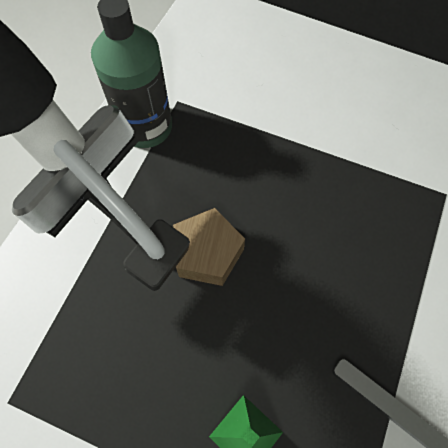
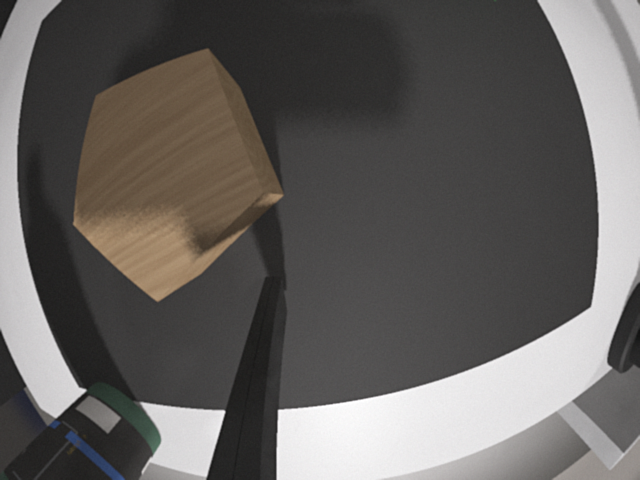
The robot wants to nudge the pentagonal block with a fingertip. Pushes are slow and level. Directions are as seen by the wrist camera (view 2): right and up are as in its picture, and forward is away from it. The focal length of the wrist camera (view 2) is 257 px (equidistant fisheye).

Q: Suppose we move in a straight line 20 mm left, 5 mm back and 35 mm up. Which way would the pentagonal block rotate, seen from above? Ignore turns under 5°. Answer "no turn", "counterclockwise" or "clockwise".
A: counterclockwise
